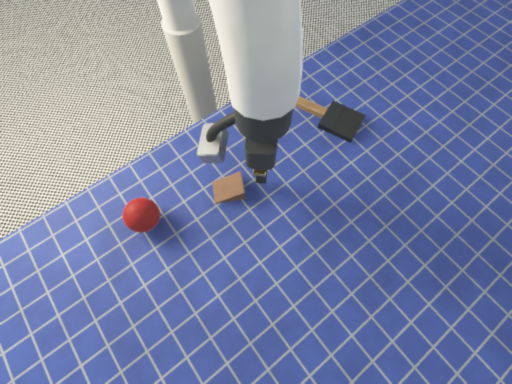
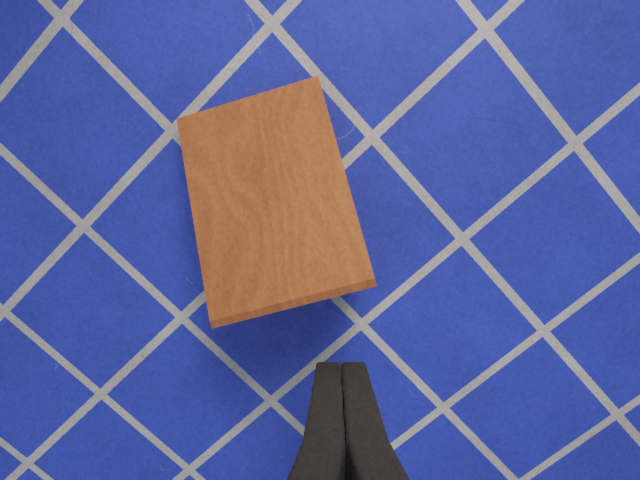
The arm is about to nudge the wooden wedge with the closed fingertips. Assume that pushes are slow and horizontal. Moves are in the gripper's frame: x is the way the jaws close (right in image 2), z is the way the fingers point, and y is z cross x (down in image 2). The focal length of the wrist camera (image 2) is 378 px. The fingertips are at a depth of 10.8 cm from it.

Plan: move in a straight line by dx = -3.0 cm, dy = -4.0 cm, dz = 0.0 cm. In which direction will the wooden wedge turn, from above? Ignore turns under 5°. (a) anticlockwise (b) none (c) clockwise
c

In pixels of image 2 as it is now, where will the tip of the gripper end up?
(228, 254)

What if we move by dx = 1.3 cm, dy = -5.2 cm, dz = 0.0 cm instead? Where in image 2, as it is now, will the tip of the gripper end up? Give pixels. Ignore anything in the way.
(391, 211)

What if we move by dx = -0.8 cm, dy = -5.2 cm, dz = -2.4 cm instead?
(306, 226)

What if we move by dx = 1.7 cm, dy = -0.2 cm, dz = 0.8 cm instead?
(394, 371)

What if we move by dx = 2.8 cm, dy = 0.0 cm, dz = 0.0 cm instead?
(439, 391)
